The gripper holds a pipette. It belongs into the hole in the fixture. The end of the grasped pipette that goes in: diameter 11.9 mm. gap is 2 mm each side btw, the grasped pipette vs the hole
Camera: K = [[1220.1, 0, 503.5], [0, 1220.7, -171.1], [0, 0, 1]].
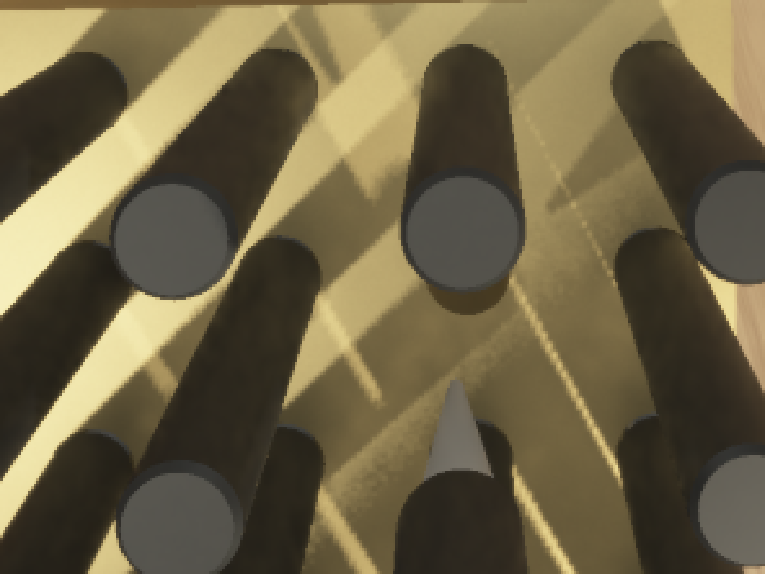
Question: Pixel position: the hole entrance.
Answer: (467, 273)

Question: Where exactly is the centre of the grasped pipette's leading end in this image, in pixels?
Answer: (455, 386)

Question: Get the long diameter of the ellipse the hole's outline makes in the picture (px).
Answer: 85 px

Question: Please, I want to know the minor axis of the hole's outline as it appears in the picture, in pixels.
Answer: 83 px

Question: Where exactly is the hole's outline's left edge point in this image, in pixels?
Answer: (425, 273)

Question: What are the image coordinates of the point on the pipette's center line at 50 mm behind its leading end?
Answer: (460, 572)

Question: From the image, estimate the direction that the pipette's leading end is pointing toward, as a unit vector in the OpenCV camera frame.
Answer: [-0.05, 0.02, 1.00]

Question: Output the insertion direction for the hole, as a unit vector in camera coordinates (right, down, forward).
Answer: [-0.03, -0.02, 1.00]

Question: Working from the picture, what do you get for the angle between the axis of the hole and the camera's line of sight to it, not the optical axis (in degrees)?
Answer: 20.9°

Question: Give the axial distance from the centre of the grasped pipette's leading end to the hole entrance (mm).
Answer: 37.3 mm

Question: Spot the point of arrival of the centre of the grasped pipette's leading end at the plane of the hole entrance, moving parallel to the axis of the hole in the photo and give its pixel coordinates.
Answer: (457, 293)

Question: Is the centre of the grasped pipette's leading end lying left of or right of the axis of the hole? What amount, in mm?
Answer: left, 1.8 mm

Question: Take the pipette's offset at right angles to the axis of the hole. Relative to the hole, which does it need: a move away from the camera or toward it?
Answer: toward

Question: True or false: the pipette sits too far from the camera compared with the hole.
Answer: True

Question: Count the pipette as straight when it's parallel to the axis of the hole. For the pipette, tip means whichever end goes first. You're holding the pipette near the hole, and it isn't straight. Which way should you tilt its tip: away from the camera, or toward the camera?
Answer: toward

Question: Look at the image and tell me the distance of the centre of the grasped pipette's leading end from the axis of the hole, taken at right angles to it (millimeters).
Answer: 4.2 mm
